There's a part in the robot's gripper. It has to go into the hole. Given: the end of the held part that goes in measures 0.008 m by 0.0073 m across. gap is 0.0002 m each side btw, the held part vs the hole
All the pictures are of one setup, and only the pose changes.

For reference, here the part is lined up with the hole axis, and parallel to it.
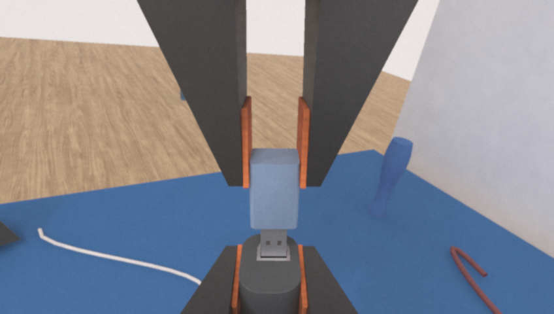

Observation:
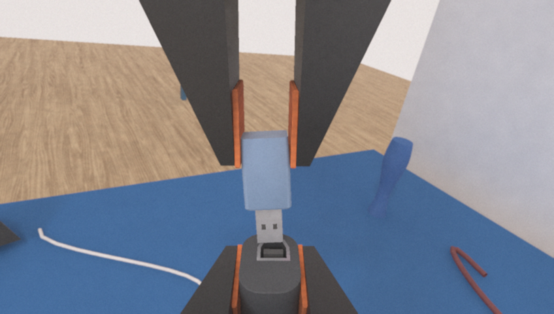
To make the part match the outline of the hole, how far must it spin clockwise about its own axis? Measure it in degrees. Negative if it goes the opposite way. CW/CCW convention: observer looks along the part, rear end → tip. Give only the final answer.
0.0
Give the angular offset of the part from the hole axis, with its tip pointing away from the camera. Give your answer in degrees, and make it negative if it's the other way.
-10.2
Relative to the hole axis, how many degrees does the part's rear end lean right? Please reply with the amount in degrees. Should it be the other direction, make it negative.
-3.3
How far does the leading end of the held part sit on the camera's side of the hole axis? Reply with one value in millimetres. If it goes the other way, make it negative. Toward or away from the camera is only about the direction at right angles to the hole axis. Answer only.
-0.8
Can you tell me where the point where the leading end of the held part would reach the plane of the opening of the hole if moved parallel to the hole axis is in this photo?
[270, 247]

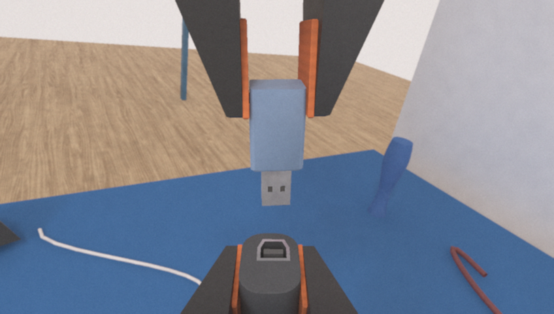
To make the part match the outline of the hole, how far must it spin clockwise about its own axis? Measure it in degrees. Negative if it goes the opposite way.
+4.4
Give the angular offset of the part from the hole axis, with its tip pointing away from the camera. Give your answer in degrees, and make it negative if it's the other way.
0.0
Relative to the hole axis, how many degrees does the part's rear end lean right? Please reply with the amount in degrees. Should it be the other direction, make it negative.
0.0
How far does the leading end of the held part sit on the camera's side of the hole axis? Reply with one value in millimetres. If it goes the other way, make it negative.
+1.5
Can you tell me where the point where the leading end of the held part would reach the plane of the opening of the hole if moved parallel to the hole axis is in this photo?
[274, 252]
